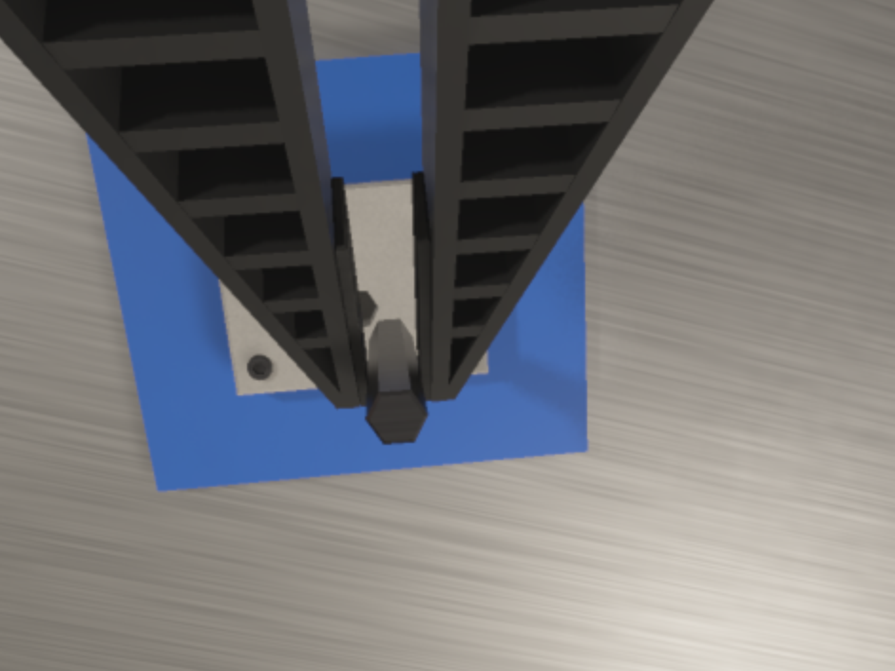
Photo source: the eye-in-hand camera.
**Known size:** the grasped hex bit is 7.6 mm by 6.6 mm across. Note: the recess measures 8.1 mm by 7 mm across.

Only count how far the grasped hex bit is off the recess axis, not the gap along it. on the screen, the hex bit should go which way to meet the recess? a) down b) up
b
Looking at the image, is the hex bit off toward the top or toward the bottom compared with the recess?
It's off toward the bottom of the image.
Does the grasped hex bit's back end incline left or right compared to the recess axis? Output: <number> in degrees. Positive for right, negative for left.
0
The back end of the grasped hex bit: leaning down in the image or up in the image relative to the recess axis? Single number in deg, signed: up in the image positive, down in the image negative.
0
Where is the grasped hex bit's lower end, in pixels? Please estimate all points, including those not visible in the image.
(390, 338)
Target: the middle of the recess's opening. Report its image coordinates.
(358, 309)
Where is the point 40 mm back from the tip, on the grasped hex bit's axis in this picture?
(395, 398)
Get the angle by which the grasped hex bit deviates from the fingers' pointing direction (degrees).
42°
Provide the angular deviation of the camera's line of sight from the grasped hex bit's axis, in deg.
11°
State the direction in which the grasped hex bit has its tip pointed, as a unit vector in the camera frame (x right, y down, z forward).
[-0.06, -0.34, 0.94]
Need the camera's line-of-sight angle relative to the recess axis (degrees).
9°
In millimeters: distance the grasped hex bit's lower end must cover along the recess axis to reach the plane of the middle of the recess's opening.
Hard to tell when looking along the axis: roughly 10 to 28 mm. A side view would help.
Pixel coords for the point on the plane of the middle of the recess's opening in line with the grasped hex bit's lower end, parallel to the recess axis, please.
(388, 315)
